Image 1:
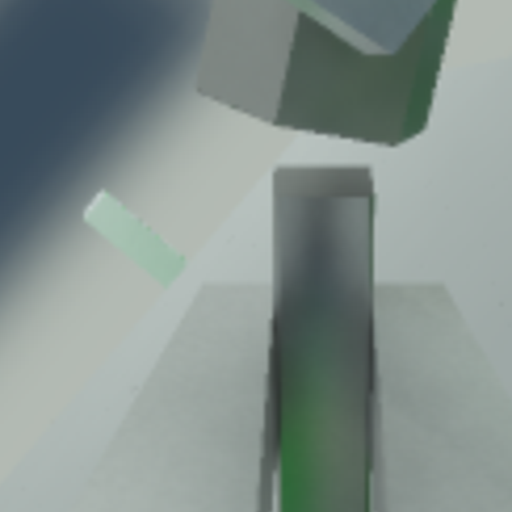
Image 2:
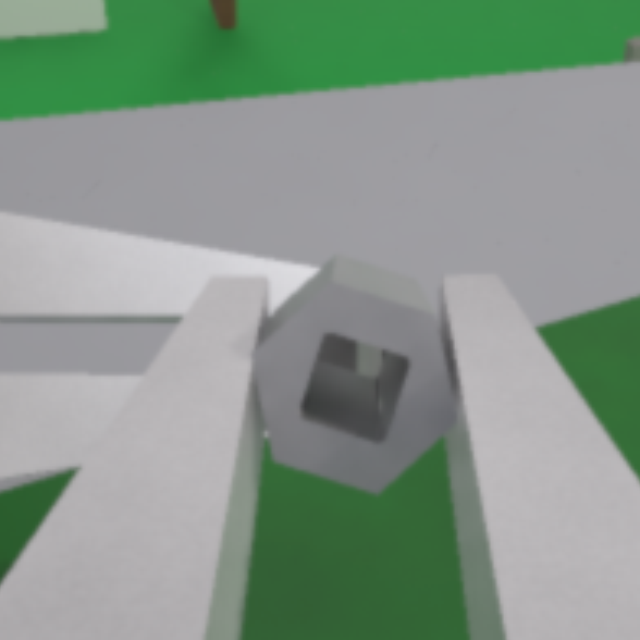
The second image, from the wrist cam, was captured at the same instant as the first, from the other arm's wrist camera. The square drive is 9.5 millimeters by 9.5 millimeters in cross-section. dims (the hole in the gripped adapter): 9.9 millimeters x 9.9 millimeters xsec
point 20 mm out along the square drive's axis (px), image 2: (307, 335)
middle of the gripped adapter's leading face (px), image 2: (354, 335)
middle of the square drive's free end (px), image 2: (325, 344)
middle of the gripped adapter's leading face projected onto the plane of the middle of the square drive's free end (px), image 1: (312, 165)
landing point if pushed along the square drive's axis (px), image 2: (357, 337)
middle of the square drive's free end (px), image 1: (322, 180)
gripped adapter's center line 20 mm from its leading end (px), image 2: (354, 361)
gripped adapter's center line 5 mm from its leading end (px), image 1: (323, 63)
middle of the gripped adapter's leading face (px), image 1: (312, 112)
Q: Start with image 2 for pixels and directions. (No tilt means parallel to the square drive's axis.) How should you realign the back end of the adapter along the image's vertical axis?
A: Tilt it up
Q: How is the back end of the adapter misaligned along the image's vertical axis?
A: Tilted down
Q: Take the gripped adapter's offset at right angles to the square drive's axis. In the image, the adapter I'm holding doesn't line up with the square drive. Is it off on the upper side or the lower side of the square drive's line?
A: upper
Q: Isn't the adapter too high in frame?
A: Yes
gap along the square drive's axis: 5 mm
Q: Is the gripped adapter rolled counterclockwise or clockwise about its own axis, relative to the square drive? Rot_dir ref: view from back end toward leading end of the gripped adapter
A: clockwise
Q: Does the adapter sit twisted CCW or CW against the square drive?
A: It sits twisted 18° CW.
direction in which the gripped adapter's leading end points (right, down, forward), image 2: [0.00, -0.01, 1.00]
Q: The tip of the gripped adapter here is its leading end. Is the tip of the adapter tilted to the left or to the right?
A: The tip is tilted to the left.
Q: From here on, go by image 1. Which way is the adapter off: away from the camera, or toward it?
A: away
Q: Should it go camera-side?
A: Yes.
